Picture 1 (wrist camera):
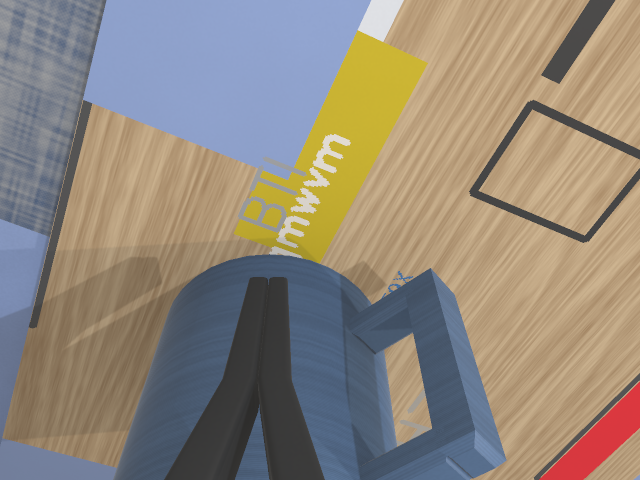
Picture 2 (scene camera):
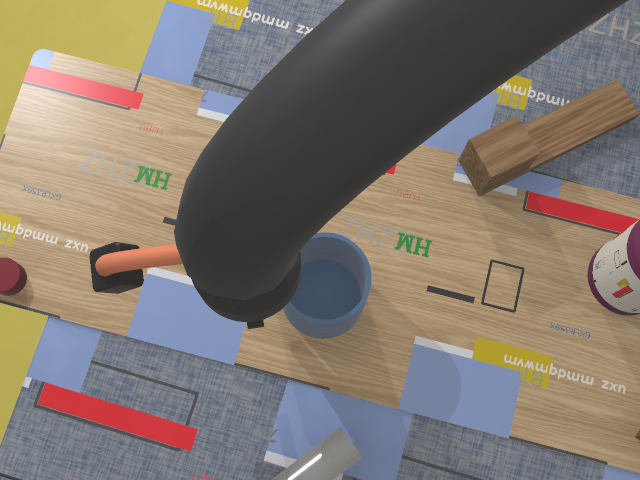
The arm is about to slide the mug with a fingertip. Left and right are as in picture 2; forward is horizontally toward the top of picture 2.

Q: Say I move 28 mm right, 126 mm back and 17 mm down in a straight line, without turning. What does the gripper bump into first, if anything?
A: Nothing
